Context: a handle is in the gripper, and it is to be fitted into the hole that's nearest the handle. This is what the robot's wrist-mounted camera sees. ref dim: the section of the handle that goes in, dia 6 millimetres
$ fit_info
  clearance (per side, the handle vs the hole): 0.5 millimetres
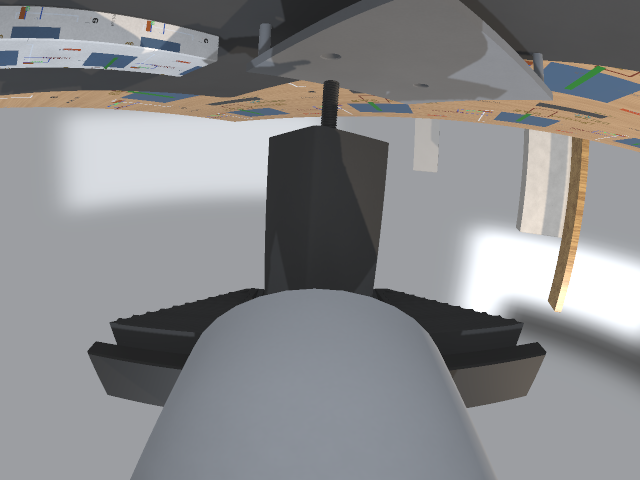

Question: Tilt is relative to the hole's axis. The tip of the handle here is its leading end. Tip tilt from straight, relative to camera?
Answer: 7° away from the camera.
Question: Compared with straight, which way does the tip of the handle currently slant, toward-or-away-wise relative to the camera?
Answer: Away from the camera
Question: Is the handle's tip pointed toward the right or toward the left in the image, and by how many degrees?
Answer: Toward the right, 2°
